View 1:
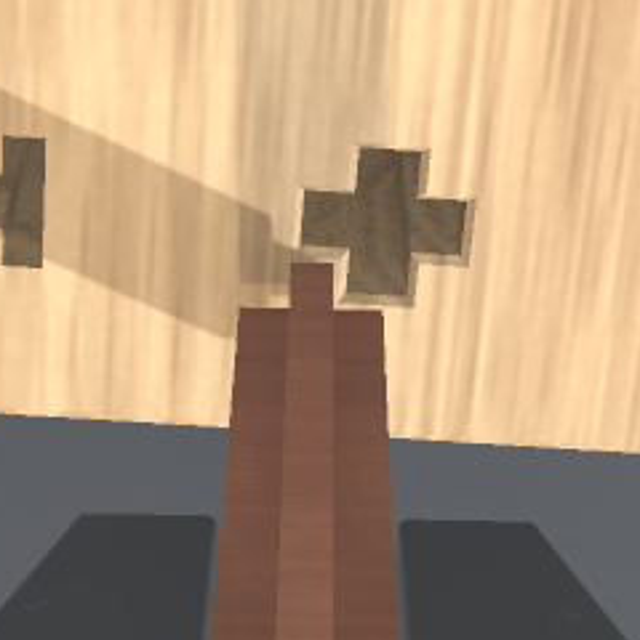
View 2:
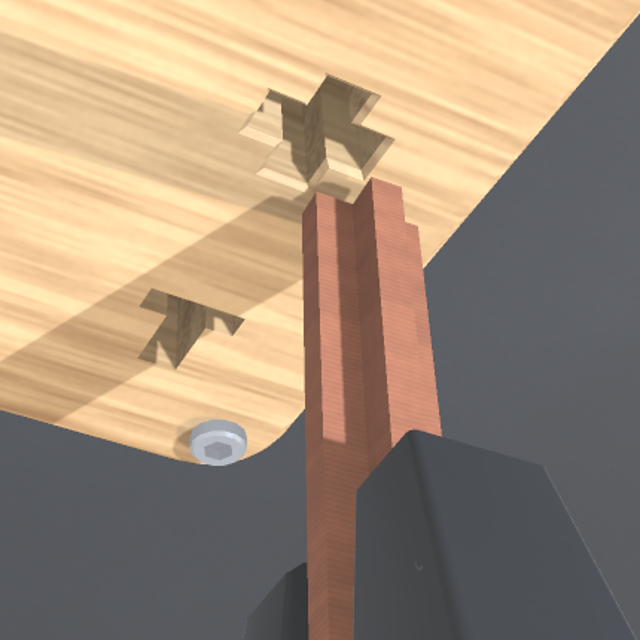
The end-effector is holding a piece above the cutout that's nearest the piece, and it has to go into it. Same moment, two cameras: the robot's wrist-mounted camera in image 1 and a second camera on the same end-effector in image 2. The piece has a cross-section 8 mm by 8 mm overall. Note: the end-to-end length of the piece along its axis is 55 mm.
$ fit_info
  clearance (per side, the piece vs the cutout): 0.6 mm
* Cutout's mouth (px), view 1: (383, 226)
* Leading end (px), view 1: (310, 324)
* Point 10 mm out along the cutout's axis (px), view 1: (390, 310)
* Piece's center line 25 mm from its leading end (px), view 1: (306, 568)
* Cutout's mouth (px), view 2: (317, 135)
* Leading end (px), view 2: (359, 216)
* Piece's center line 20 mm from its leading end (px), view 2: (375, 448)
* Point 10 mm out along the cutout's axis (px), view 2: (325, 237)
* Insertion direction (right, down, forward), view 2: [-0.03, -0.67, 0.74]
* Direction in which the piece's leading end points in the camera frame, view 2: [0.00, -0.67, 0.74]
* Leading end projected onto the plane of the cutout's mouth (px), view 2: (357, 196)
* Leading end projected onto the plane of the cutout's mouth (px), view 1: (310, 307)
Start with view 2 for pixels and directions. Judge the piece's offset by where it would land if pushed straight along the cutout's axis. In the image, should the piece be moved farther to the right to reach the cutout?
No
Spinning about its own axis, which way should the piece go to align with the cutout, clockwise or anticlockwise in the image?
It should go clockwise.
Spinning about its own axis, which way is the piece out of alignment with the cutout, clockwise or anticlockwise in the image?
It's out anticlockwise.
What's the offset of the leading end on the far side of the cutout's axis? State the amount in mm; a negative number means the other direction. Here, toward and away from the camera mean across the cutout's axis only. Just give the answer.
6.0
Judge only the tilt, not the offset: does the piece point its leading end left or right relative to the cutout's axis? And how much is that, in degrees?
Right, 2 degrees
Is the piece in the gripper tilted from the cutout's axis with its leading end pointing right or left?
Right
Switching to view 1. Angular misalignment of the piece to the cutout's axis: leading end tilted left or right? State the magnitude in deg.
Right, 1 degree
